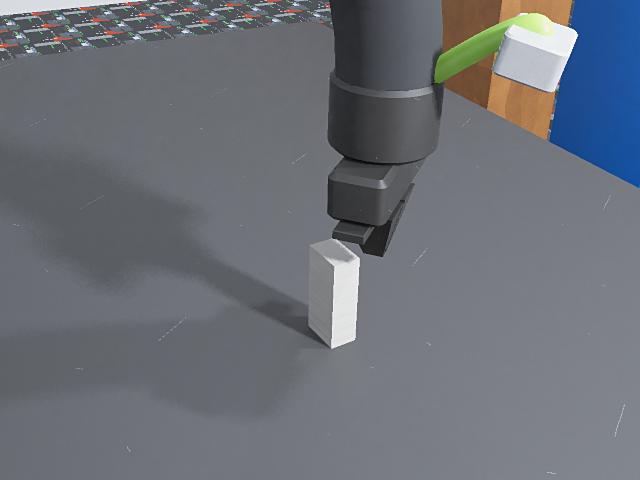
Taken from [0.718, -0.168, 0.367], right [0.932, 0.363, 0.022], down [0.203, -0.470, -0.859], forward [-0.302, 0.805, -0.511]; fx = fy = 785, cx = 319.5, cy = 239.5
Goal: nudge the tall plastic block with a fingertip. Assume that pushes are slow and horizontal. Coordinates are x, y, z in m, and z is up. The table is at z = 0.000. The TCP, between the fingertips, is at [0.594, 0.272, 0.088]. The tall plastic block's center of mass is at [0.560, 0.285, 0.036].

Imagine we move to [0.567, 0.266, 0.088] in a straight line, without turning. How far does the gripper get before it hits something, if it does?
All the way
